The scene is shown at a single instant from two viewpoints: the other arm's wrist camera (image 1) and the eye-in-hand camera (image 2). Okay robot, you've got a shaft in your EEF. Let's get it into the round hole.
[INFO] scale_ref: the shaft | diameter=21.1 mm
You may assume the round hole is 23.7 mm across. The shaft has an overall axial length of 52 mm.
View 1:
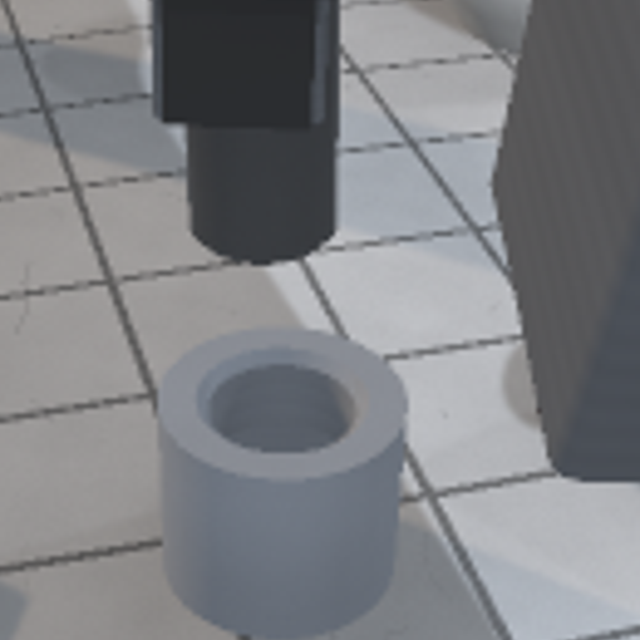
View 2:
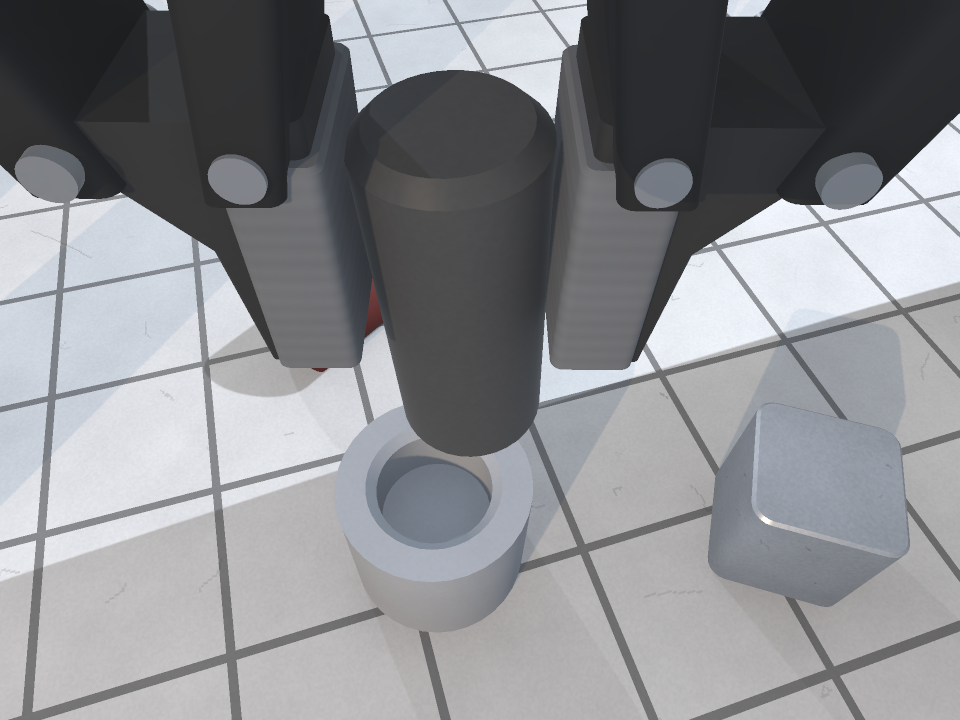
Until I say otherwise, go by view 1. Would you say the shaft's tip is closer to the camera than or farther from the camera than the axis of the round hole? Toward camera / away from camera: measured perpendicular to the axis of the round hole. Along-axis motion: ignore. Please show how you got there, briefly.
View 1: leading end at [263, 235], round hole at [282, 398]
View 2: leading end at [471, 402], round hole at [434, 483]
Let g be the gap along the axis, d the offset away from view 1's camera, and s the offset to the right in view 1
s ≈ -3.2 mm
In view 1 it looks 23.2 mm out along the axis: 0.8 g + 0.61 d = 23.2
In view 2 it looks 7.0 mm across the axis (right is positive): -0.99 d + 0.1 s = 7.0
Solving: g = 34.6 mm, d = -7.4 mm
=> Closer
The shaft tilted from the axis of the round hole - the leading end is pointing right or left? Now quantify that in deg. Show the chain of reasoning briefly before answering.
Leading end at [263, 235]
10 mm back along its center line: [262, 172]
If it were straight, that would be at [263, 174]
The difference has a component of 1.3 px left
At about 7.16 px/mm, that's 1.3 / 7.16 = 0.2 mm
Its back end leans asin(0.2 / 10) = 1° that way, so its leading end points right
=> 1 deg right
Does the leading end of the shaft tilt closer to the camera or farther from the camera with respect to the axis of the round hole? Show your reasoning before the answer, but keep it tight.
If it were straight, the shaft would be seen about 58° from end-on
It's seen about 61° from end-on
Its back end leans 61 - 58 = 3° farther from the camera, so its leading end points closer to the camera
=> Closer
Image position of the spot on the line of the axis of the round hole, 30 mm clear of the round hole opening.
[285, 237]
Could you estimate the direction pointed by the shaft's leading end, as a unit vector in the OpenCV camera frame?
[0.06, 0.81, 0.58]
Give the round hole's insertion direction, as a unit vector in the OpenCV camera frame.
[0.04, 0.78, 0.63]
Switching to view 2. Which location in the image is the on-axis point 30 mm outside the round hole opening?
[427, 401]
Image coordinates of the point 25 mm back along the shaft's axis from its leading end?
[463, 299]
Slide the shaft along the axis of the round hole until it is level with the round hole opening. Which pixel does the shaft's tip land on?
[470, 497]
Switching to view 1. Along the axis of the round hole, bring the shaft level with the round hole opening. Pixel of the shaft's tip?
[261, 426]
